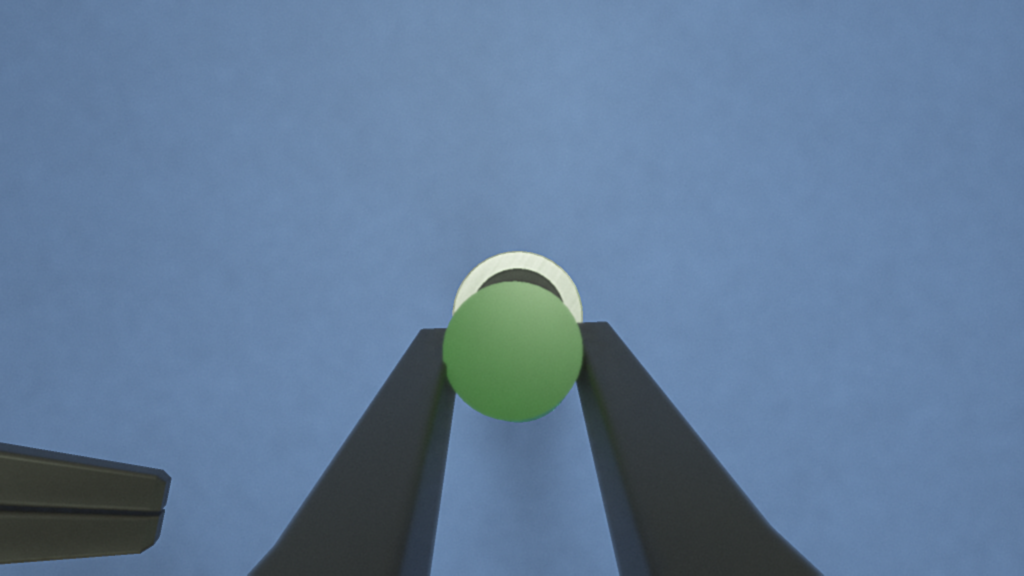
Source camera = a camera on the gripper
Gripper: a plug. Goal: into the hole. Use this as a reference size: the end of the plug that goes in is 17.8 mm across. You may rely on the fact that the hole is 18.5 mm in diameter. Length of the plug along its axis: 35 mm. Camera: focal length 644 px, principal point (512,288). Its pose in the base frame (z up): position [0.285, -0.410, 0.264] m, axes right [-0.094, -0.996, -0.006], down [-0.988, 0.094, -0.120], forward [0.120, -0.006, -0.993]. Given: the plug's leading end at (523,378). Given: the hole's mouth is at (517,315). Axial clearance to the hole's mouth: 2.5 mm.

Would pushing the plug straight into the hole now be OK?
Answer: No. Tilt the plug's top 3.0° right and 7.4° down in the image, pivoting on its tip. Shift the plug 1.0 mm left and 12.0 mm up in the image. Then slide it straight in.
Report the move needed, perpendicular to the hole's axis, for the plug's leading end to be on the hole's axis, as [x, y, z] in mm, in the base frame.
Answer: [12.1, -0.1, 0.0]
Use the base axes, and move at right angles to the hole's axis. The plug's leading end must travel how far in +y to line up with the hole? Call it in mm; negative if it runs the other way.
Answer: -0.1
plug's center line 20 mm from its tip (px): (517,364)
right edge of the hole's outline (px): (565,315)
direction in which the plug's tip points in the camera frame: [0.06, 0.25, 0.97]
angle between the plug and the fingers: 32.3°
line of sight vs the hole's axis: 4.5°
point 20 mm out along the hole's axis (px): (518,305)
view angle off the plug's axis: 6.7°
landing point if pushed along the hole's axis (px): (523,377)
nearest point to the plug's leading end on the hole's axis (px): (517,314)
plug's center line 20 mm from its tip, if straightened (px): (524,380)
